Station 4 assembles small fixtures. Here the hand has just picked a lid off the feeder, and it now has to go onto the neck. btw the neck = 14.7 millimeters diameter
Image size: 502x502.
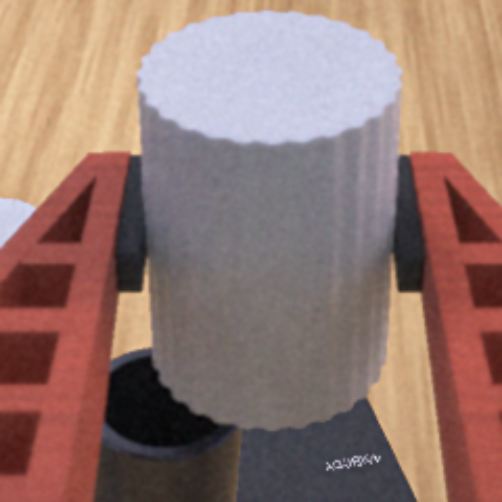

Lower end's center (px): (269, 345)
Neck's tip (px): (163, 399)
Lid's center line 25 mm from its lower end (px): (269, 108)
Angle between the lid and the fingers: 90.0°
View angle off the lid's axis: 48.7°
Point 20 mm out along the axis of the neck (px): (173, 219)
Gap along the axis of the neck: 5.6 mm

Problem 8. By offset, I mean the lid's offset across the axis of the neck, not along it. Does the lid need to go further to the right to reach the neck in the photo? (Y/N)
N

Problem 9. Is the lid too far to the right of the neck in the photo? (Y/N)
Y

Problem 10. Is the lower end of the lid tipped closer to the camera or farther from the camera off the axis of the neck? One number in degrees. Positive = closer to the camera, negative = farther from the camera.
-0.5

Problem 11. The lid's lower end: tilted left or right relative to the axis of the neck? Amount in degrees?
Right, 4.5°

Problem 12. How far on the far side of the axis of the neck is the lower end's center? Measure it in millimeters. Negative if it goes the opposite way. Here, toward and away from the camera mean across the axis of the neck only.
1.9

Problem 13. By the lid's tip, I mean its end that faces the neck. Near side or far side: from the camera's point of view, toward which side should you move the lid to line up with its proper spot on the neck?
Near side
